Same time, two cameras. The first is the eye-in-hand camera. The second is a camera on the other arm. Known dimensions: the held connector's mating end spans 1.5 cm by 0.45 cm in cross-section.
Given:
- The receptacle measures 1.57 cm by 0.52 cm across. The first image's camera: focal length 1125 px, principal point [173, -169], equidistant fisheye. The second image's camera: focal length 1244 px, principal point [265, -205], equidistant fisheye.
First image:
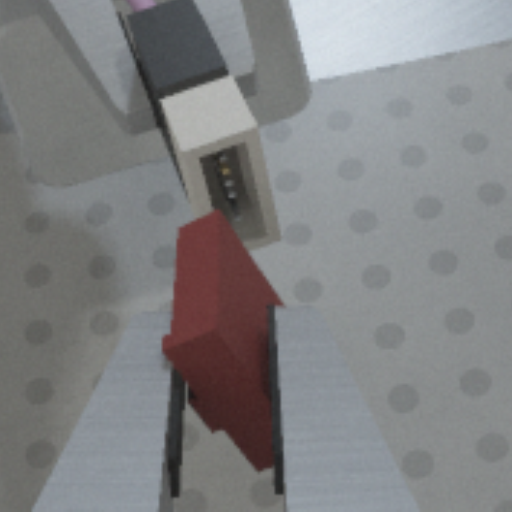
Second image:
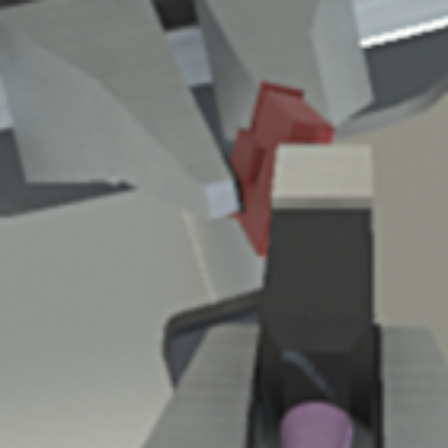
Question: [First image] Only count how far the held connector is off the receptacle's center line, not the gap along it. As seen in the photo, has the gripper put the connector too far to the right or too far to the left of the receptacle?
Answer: It has put it too far to the left.
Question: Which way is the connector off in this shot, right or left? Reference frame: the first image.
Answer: It's off to the left.
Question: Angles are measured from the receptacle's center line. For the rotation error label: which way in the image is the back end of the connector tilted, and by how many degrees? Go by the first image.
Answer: Left, 12°
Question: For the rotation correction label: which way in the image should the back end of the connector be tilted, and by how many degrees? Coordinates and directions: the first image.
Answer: Right, 12°
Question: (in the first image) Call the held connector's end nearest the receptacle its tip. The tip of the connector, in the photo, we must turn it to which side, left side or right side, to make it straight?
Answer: left
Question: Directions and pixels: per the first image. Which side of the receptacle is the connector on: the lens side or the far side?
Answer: the lens side
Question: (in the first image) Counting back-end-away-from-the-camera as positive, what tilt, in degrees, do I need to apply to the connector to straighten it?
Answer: 18 degrees
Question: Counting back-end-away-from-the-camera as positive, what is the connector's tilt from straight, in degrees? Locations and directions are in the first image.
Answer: -18 degrees
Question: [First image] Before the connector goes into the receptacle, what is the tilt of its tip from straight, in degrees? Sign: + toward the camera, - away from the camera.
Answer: -18°
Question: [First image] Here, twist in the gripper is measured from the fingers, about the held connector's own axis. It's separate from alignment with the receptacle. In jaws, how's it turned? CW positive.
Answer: -27°
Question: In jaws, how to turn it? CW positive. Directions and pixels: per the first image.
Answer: +27°
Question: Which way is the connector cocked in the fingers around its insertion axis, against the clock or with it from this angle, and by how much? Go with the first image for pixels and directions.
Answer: Against the clock, 27°
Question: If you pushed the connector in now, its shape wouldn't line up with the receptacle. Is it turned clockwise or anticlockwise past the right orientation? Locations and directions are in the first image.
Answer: It's turned anticlockwise past it.
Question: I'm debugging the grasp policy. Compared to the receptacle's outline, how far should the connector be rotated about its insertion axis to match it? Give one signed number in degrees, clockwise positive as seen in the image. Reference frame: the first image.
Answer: 17°
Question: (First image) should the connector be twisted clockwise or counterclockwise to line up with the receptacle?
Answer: clockwise
